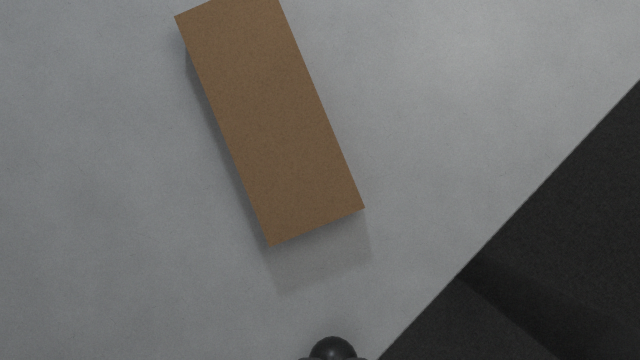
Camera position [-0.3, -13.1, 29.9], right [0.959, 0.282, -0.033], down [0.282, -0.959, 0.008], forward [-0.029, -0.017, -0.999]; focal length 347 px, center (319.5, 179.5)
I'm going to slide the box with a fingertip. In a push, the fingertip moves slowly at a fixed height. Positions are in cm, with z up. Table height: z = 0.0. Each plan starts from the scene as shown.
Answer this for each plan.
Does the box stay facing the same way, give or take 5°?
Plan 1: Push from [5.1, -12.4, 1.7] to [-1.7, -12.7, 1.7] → No.
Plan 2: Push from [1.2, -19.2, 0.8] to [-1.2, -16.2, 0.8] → Yes.
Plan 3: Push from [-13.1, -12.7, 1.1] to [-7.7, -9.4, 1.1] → No.
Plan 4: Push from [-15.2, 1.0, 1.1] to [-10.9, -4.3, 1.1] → Yes.
